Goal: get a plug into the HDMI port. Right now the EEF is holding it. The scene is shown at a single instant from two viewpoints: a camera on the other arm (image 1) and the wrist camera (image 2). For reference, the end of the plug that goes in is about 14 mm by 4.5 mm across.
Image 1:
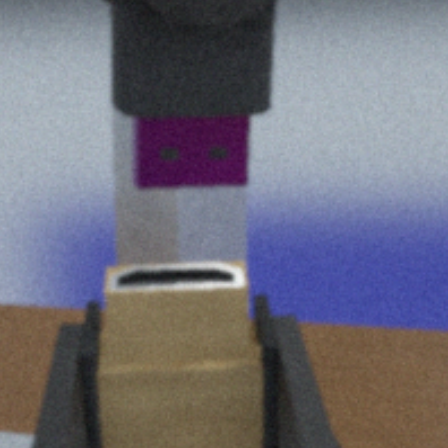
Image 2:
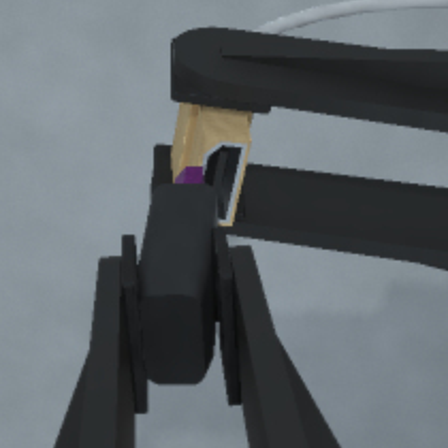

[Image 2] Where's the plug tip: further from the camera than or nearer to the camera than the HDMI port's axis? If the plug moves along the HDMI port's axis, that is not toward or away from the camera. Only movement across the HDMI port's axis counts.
Nearer
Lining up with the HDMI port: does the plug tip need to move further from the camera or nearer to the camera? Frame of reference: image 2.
Further
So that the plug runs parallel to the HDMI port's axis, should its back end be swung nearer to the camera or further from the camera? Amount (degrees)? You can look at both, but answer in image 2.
5° further
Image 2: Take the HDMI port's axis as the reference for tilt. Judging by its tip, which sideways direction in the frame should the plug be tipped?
Left
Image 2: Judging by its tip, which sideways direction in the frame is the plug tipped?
Right
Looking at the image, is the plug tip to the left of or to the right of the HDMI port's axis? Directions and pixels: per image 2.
Left
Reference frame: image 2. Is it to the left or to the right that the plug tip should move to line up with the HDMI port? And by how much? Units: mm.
4.8 mm right
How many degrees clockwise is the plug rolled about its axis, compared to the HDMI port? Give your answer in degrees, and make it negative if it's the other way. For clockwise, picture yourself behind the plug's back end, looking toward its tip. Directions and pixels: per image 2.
-13
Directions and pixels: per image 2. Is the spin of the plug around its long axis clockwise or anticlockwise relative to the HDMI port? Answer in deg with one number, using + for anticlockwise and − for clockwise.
13
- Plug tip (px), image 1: (188, 184)
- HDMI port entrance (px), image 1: (176, 276)
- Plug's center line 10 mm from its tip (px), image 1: (190, 102)
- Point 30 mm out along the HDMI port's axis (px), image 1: (166, 30)
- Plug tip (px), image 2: (191, 203)
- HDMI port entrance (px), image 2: (218, 182)
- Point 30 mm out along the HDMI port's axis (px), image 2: (233, 297)
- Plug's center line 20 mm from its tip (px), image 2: (181, 274)
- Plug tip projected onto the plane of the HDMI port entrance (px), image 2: (188, 169)
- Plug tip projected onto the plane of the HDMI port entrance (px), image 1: (191, 258)
